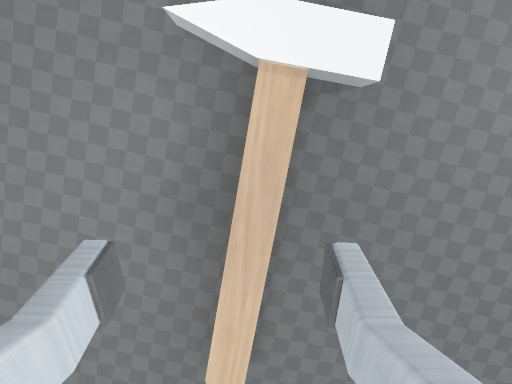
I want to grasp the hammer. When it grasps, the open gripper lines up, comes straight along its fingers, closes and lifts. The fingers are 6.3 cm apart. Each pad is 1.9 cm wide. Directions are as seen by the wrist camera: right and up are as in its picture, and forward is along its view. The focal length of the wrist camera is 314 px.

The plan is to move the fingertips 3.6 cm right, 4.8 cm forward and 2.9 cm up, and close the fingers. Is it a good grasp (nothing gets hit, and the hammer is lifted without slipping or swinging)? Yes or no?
No

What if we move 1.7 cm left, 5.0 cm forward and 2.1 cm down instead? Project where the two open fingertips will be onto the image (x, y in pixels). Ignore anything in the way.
(130, 283) and (263, 285)
